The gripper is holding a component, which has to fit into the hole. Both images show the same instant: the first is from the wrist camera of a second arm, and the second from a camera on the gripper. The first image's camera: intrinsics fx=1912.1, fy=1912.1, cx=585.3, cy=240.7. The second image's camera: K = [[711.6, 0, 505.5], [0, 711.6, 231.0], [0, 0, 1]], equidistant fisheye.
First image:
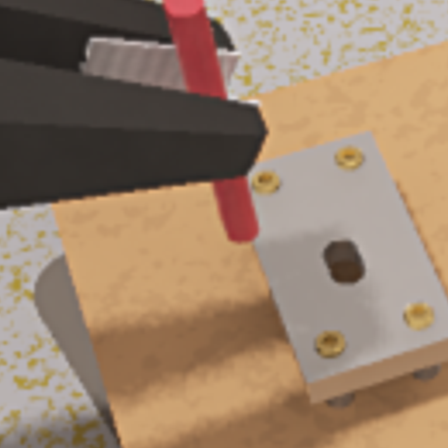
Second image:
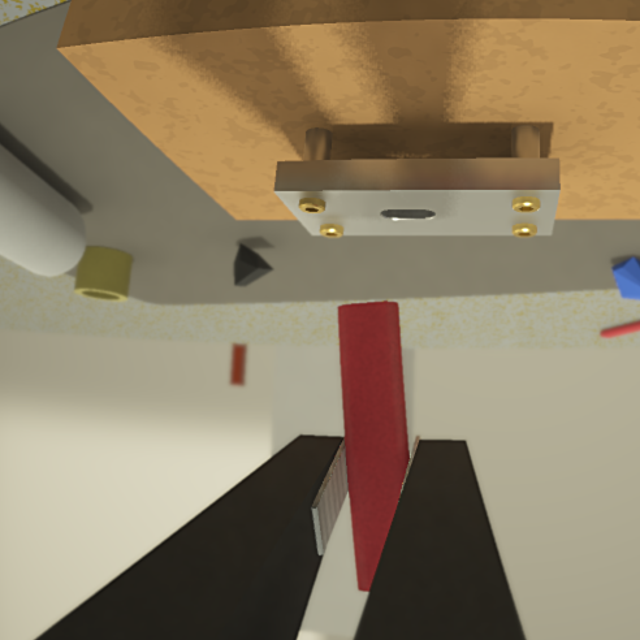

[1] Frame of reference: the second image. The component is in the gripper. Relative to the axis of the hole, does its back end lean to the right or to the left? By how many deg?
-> right, 5°
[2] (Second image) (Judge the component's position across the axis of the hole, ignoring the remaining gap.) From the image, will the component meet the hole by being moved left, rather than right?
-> No
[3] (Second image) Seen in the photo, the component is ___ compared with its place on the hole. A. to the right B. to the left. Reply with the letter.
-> B
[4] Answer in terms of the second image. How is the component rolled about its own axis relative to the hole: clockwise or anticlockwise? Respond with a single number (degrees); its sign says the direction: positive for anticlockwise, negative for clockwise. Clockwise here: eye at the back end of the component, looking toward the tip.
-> 0
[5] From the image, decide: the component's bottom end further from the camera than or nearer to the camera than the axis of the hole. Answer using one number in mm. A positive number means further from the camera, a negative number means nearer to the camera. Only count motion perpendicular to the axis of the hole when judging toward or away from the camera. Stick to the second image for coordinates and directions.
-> -14.6
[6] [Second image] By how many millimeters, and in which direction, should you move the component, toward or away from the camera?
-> 14.6 mm away from the camera
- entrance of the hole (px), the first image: (343, 261)
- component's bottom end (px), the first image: (239, 222)
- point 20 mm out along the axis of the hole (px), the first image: (329, 178)
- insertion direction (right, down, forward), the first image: [0.01, 0.65, 0.76]
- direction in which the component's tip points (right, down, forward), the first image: [0.06, 0.71, 0.70]
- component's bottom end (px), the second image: (367, 305)
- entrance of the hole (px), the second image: (408, 214)
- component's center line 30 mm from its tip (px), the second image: (381, 502)
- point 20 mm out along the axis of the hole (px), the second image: (404, 323)
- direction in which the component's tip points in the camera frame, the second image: [-0.10, -0.95, 0.30]
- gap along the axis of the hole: 19.9 mm
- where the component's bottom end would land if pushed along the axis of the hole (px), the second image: (374, 184)
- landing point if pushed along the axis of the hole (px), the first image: (258, 304)
